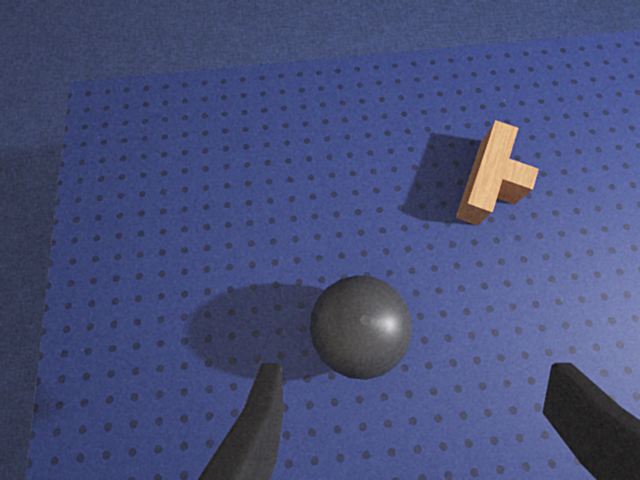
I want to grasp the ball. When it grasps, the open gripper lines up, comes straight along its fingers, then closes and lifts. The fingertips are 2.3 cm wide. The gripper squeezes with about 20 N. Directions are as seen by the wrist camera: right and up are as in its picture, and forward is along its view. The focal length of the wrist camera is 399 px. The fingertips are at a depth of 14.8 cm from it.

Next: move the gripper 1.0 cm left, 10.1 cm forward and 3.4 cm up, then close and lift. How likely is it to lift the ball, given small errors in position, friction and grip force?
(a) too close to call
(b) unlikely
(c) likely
b
